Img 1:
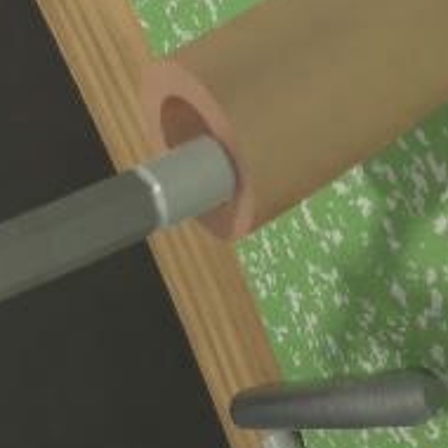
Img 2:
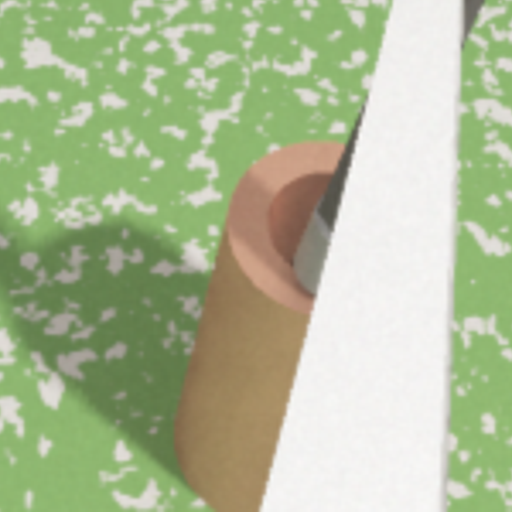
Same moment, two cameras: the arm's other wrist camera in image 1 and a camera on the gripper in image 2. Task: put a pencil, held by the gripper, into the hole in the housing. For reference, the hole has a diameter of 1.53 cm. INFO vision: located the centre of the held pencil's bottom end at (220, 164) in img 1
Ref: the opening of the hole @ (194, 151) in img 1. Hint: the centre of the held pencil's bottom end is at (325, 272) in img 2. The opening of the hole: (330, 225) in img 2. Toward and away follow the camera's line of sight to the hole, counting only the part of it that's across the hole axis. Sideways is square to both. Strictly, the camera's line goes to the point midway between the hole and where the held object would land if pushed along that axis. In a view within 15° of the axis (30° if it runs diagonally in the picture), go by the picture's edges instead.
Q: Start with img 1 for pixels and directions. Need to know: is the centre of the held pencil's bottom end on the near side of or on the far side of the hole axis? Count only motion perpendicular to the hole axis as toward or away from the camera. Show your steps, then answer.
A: Img 1: leading end at (220, 164), hole at (194, 151)
Img 2: leading end at (325, 272), hole at (330, 225)
Let g be the gap along the axis, d the offset away from img 1's camera, and s the offset downward in img 1
s ≈ 3.0 mm
In img 1 it looks -2.1 mm out along the axis: 0.92 g + 0.4 d = -2.1
In img 2 it looks 1.0 mm across the axis (right is positive): -0.56 d - 0.83 s = 1.0
Solving: g = 0.4 mm, d = -6.2 mm
So: near side
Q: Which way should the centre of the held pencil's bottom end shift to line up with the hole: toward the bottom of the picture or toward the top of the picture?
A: up
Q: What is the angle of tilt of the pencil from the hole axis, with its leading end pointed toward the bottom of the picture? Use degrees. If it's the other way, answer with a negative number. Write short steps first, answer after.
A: Leading end at (220, 164)
20 mm back along its center line: (72, 232)
If it were straight, that would be at (74, 244)
The difference has a component of 12.4 px toward the top of the picture
At about 8.83 px/mm, that's 12.4 / 8.83 = 1.4 mm
Its tail end leans asin(1.4 / 20) = 4° that way, so its leading end points toward the bottom of the picture
So: 4
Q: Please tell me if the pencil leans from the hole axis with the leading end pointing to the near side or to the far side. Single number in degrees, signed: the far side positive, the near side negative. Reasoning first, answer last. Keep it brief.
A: Leading end at (220, 164)
20 mm back along its center line: (72, 232)
If it were straight, that would be at (74, 244)
The difference has a component of 2.1 px to the near side
At about 2.41 px/mm, that's 2.1 / 2.41 = 0.9 mm
Its tail end leans asin(0.9 / 20) = 3° that way, so its leading end points to the far side
So: 3
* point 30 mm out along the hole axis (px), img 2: (382, 51)
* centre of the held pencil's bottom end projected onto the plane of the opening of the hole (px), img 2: (324, 274)
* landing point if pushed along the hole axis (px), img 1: (223, 163)
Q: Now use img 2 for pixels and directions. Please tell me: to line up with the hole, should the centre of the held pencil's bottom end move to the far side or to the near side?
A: far side
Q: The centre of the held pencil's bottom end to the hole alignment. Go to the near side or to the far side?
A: far side
